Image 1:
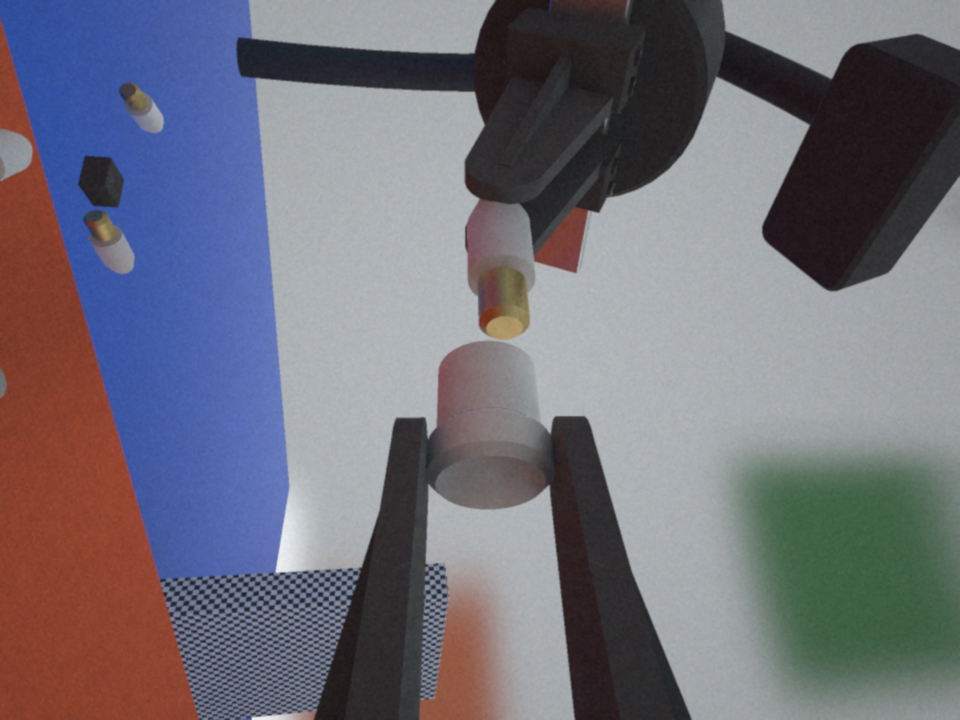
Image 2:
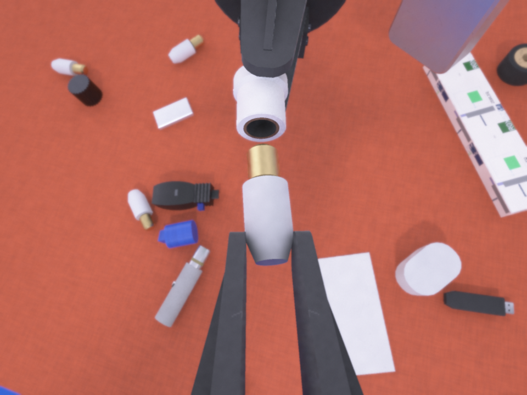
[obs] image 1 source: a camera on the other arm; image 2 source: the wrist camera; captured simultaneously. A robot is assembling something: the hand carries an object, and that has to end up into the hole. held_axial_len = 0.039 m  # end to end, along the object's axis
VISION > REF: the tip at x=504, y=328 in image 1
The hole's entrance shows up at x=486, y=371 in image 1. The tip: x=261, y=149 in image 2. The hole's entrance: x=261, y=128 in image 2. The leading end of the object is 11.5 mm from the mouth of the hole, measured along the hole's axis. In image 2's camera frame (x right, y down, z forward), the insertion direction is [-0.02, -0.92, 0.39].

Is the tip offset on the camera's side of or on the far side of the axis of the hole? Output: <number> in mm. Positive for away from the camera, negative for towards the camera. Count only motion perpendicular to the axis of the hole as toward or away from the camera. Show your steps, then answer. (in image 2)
Image 2: tip at x=261, y=149, hole at x=261, y=128
Image 1: tip at x=504, y=328, hole at x=486, y=371
Let g be the gap along the axis, d the offset away from image 2's camera, and s the offset to the right in image 2
s ≈ 0.0 mm
In image 2 it looks 7.0 mm out along the axis: 0.82 g + 0.58 d = 7.0
In image 1 it looks 4.0 mm across the axis (right is positive): -1.0 d + 0.07 s = 4.0
Solving: g = 11.4 mm, d = -4.0 mm
Final answer: -4.0

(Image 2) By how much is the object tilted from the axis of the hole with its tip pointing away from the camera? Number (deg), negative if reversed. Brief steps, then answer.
Tip at x=261, y=149
30 mm back along its center line: x=269, y=232
If it were straight, that would be at x=263, y=232
The difference has a component of 0.1 px away from the camera
At about 0.92 px/mm, that's 0.1 / 0.92 = 0.1 mm
Its back end leans asin(0.1 / 30) = 0° that way
Final answer: 0

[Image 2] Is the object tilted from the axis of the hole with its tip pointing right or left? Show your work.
Tip at x=261, y=149
30 mm back along its center line: x=269, y=232
If it were straight, that would be at x=263, y=232
The difference has a component of 5.5 px right
At about 3.22 px/mm, that's 5.5 / 3.22 = 1.7 mm
Its back end leans asin(1.7 / 30) = 3° that way, so its tip points left
Final answer: left
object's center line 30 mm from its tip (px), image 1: x=498, y=231
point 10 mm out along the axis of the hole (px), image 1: x=485, y=333
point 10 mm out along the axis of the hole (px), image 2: x=261, y=151
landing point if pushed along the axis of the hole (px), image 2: x=261, y=122
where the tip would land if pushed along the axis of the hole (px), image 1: x=507, y=371

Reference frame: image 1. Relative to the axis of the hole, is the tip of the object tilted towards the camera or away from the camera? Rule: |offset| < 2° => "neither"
away

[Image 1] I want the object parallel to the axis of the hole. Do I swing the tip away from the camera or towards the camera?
towards
